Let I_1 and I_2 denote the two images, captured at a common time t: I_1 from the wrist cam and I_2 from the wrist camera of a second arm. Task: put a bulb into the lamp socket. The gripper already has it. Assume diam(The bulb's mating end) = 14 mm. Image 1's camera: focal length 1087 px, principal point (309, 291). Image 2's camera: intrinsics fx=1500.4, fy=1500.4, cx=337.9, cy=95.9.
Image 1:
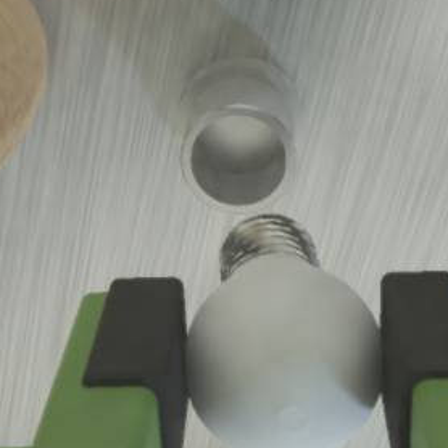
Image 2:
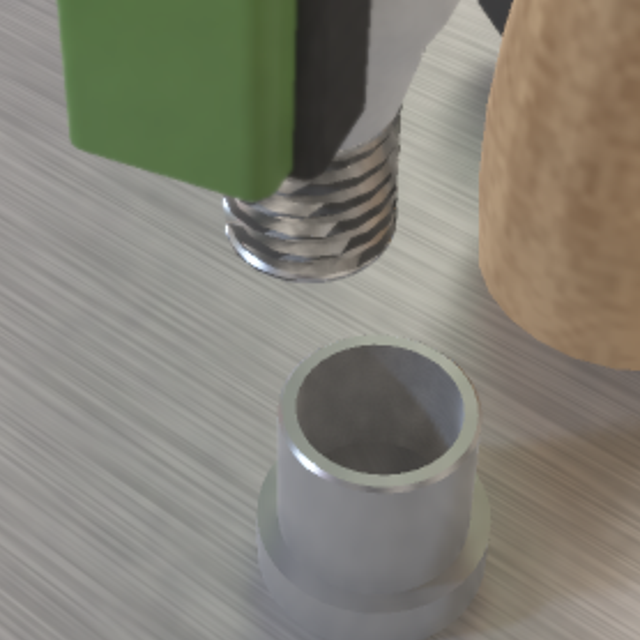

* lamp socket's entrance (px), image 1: (238, 161)
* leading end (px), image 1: (267, 255)
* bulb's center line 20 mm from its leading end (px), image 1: (278, 325)
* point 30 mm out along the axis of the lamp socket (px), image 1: (232, 240)
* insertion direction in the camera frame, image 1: [-0.03, -0.46, 0.89]
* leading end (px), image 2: (311, 223)
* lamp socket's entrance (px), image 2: (380, 406)
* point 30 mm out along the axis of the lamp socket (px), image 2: (395, 150)
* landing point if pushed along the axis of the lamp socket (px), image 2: (307, 425)
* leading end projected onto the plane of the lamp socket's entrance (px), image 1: (267, 191)
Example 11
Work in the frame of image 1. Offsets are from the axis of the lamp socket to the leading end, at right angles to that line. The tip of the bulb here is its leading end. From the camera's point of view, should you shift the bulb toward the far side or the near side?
The near side
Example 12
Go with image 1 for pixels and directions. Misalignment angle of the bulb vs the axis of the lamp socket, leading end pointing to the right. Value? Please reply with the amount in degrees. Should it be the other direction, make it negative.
-4
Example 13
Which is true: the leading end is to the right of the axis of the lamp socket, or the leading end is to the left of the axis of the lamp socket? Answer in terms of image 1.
right
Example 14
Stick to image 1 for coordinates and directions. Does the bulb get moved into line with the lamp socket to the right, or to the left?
left
